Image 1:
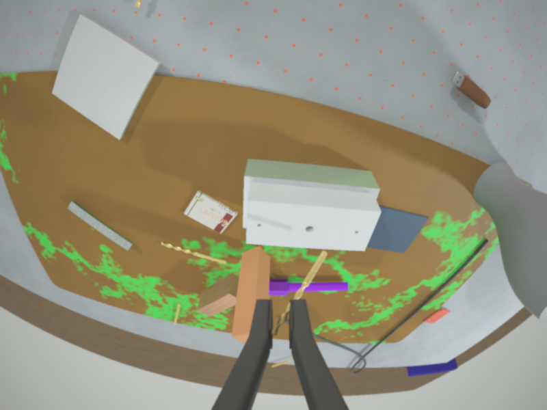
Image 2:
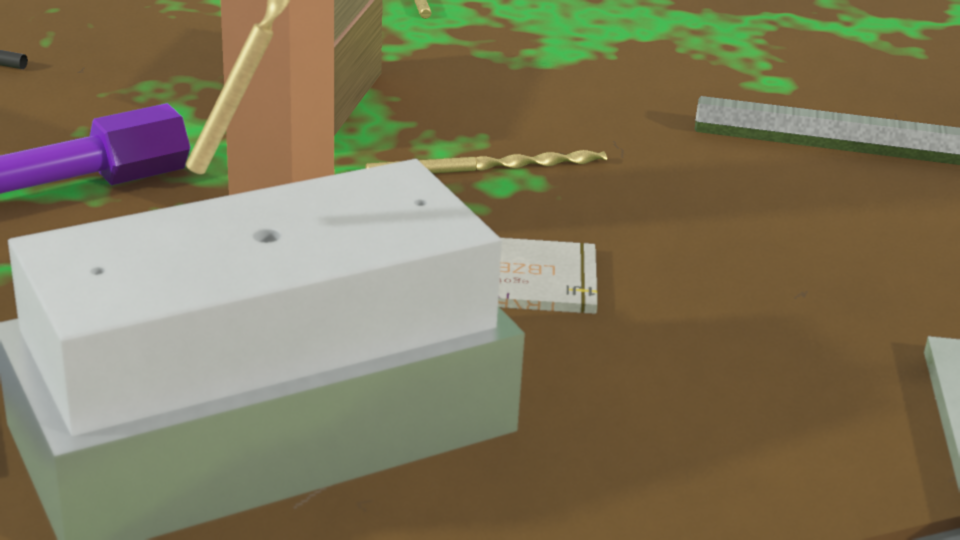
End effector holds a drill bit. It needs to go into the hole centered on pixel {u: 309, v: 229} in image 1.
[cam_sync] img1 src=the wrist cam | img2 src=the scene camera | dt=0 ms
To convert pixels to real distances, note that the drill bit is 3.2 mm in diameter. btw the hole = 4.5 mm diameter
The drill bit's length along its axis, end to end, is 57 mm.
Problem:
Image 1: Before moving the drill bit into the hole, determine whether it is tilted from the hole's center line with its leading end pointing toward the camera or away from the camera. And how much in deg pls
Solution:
away, 9.6 deg
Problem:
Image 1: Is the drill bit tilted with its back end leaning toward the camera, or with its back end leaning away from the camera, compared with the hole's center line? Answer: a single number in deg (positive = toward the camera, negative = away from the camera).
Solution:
9.6
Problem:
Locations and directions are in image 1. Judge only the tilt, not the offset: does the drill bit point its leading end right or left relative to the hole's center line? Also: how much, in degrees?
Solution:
right, 27.4 deg
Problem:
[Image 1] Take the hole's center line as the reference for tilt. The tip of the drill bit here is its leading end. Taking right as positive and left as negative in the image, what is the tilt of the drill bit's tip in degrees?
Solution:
27.4°
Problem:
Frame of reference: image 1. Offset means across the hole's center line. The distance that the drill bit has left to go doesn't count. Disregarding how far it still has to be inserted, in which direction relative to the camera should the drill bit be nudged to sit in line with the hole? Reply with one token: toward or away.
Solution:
toward
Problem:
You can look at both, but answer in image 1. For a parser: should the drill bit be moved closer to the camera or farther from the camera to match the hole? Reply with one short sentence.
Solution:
It should be moved closer to the camera.
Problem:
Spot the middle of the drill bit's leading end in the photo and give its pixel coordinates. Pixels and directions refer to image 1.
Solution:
(324, 252)
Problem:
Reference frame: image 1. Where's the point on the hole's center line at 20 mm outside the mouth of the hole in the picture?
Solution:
(312, 256)
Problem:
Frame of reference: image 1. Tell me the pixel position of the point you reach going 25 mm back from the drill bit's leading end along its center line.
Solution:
(305, 284)
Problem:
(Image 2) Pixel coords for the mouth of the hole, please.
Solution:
(266, 235)
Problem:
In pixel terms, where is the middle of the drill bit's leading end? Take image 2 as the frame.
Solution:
(194, 169)
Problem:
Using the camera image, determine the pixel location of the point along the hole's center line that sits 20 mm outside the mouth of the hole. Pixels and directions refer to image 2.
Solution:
(263, 123)
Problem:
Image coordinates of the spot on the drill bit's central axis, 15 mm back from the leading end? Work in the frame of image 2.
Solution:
(235, 87)
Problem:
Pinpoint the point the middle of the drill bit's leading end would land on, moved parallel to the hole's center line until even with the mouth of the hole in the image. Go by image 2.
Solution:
(197, 225)
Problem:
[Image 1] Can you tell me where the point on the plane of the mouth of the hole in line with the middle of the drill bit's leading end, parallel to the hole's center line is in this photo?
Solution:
(322, 239)
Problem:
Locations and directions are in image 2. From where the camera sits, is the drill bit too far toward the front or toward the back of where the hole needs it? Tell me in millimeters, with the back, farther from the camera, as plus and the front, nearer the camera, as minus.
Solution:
+4.1 mm
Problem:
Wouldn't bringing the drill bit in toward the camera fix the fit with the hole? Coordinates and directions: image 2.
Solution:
Yes
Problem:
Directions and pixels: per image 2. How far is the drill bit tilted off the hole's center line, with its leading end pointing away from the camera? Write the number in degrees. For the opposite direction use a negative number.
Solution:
-9.6
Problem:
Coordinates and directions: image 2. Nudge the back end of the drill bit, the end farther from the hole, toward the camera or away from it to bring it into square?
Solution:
Toward the camera
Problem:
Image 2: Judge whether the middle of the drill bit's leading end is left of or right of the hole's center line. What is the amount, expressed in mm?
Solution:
left, 11.0 mm
